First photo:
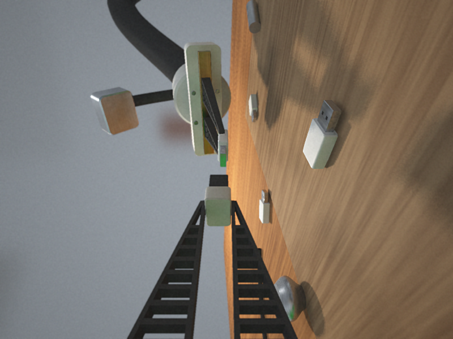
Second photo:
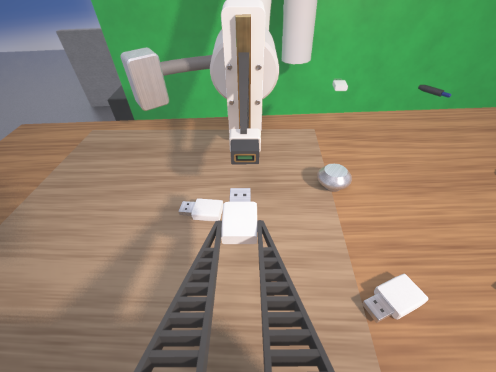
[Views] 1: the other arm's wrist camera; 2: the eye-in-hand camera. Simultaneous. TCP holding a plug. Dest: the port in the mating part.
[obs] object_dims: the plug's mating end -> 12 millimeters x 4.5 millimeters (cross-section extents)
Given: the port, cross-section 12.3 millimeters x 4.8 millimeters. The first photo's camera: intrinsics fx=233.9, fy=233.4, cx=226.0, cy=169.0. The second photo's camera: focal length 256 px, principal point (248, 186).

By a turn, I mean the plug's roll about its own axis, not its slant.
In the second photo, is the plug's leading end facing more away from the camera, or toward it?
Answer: away
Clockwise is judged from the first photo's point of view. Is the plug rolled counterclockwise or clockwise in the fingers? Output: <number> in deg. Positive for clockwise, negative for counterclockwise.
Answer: 0
